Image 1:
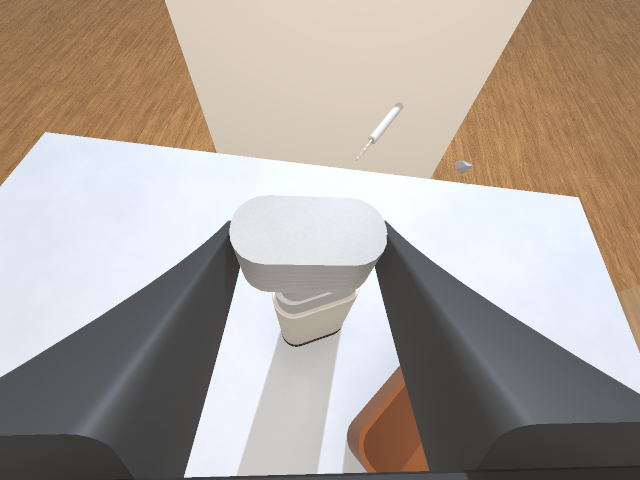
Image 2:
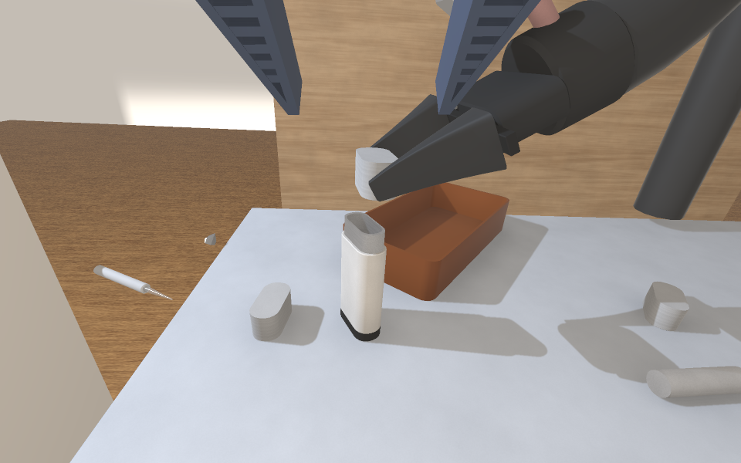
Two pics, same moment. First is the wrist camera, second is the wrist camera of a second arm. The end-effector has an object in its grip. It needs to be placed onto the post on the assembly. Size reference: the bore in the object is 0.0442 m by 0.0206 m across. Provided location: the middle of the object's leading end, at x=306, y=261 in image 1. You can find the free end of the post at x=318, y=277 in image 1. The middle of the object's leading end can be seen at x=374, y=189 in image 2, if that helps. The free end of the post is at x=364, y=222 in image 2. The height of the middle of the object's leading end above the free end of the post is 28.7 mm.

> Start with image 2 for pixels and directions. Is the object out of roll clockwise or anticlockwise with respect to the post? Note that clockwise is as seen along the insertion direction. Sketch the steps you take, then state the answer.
Across its bottom, its midline runs from x=357, y=189 to x=391, y=189
Matched to the post, that would run from x=359, y=191 to x=389, y=187
So it's rolled about 18° clockwise
So: clockwise
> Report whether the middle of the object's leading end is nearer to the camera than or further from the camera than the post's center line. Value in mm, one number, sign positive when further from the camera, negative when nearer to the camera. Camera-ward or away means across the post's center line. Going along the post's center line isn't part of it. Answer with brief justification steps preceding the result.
Image 2: bottom at x=374, y=189, post at x=364, y=222
Image 1: bottom at x=306, y=261, post at x=318, y=277
Let g be the gap along the axis, d the offset away from image 2's camera, and s the offset to the right in image 2
s ≈ 6.3 mm
In image 2 it looks 23.8 mm out along the axis: 0.9 g + 0.43 d - 0.01 s = 23.8
In image 1 it looks -5.3 mm across the axis (right is positive): 1.0 d - 0.06 s = -5.3
Solving: g = 28.9 mm, d = -4.9 mm
So: -4.9
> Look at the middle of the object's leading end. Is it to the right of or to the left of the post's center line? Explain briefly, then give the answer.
Bottom at x=374, y=189, post at x=364, y=222
Gap along the axis ≈ 28.7 mm
Pushed straight on, it lands at x=372, y=226
Its miss has a component of 8.5 px to the right
Scale that way ≈ 1.33 px/mm
Offset = 8.5 / 1.33 = 6.4 mm
So: right
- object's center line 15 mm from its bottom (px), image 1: x=308, y=243
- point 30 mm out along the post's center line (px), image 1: x=322, y=248
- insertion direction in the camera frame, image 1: [-0.04, 0.48, 0.87]
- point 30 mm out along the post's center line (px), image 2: x=365, y=185
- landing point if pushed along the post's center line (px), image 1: x=305, y=287
